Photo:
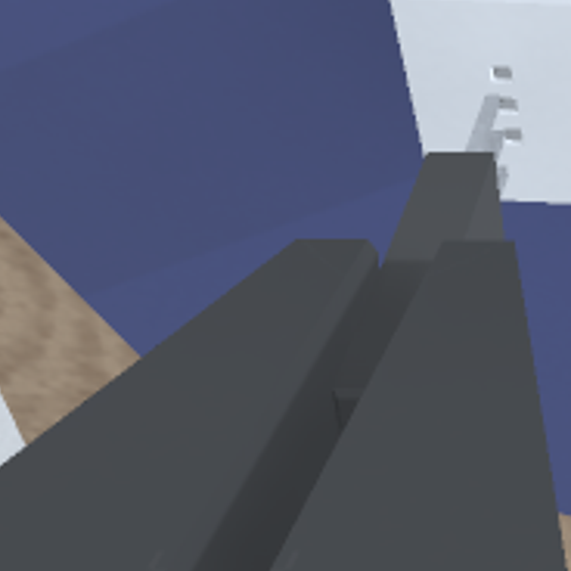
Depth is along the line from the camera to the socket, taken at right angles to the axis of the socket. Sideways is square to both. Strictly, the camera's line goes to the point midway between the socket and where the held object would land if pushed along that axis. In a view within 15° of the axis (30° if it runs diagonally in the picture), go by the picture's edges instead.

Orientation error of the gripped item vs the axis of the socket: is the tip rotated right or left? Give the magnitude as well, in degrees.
0 degrees
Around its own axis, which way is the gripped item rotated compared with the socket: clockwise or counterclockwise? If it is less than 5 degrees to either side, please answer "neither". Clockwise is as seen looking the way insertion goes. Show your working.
Across its tip, its midline runs from (490, 135) to (503, 135)
Matched to the socket, that would run from (490, 135) to (503, 135)
So it's rolled about 0°
Answer: neither
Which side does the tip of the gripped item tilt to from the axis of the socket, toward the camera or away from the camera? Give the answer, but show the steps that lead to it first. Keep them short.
If it were straight, the gripped item would be seen about 48° from end-on
It's seen about 38° from end-on
Its rear end leans 48 - 38 = 10° toward the camera, so its tip points away from the camera
Answer: away
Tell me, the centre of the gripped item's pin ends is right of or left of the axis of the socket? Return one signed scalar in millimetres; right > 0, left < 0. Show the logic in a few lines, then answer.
Tip at (497, 135), socket at (506, 106)
Gap along the axis ≈ 2.3 mm
Pushed straight in, it lands at (507, 107)
Its miss has a component of 1.2 px right
Scale that way ≈ 17.2 px/mm
Offset = 1.2 / 17.2 = 0.1 mm
Answer: 0.1
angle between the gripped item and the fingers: 9 degrees
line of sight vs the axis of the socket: 47 degrees
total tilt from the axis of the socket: 10 degrees
